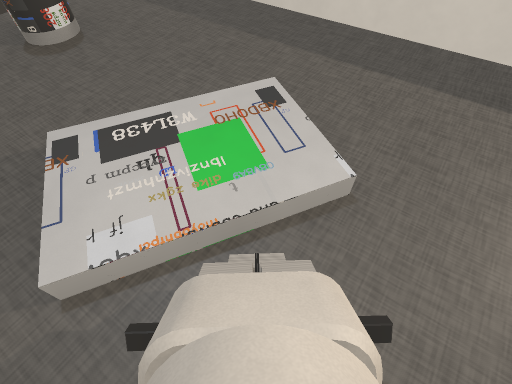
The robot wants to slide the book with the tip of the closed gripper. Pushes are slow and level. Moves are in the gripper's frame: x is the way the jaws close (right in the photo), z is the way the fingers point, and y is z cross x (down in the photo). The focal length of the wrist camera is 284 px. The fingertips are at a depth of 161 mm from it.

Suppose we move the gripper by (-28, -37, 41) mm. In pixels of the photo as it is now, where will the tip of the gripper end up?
(214, 195)

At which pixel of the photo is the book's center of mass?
(192, 162)

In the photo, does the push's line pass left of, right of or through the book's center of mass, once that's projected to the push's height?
Through it

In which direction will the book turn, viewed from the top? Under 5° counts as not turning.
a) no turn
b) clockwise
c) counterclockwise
a

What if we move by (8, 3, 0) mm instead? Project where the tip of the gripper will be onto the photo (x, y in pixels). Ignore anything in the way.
(272, 276)

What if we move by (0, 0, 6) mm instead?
(257, 267)

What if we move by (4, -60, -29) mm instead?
(262, 173)
